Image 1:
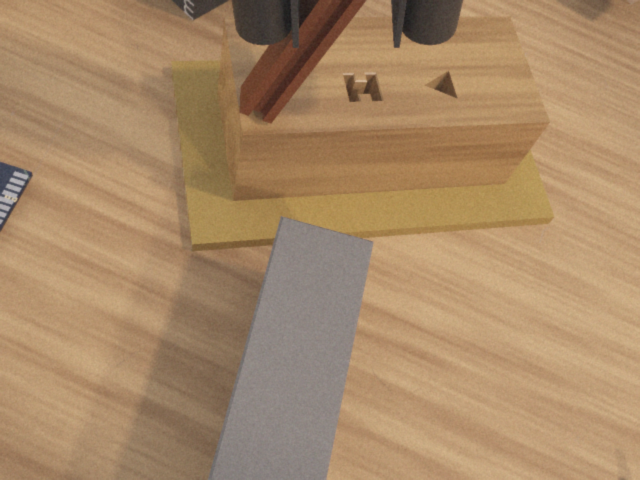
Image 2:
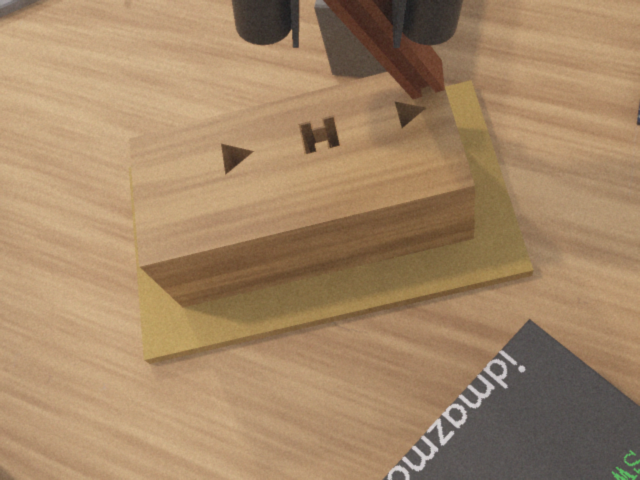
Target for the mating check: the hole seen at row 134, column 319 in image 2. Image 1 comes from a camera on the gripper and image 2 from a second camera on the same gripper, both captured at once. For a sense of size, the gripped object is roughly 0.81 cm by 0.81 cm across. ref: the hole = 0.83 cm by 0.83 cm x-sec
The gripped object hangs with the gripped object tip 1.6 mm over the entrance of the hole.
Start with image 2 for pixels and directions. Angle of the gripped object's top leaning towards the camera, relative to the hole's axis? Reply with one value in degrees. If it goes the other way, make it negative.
1
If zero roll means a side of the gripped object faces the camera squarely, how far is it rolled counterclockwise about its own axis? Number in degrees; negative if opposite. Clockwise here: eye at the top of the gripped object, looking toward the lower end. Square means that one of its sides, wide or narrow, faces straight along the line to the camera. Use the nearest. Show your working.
Across its lower end, its midline runs from (414, 85) to (442, 76)
Square to the camera, that would run from (417, 90) to (439, 71)
So it's rolled about 29° clockwise
Answer: -29
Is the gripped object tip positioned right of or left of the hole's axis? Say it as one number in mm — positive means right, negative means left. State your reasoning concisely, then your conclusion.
Lower end at (428, 81), hole at (319, 134)
Gap along the axis ≈ 1.6 mm
Pushed straight in, it lands at (428, 85)
Its miss has a component of 116.7 px right
Scale that way ≈ 4.2 px/mm
Offset = 116.7 / 4.2 = 27.8 mm
Answer: 27.8
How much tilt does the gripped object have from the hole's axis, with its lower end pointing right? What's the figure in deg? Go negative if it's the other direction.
20
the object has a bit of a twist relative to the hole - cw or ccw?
cw
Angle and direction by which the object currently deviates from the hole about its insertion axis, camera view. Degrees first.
10° clockwise
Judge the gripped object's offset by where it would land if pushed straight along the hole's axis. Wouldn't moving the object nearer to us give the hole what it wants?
Yes
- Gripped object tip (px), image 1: (254, 106)
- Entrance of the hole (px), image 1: (362, 87)
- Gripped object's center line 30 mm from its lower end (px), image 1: (318, 18)
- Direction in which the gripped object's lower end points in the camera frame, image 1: [-0.50, 0.47, 0.73]
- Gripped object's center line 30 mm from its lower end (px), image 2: (372, 14)
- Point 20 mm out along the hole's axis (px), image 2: (303, 86)
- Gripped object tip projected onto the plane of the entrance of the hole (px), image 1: (254, 110)
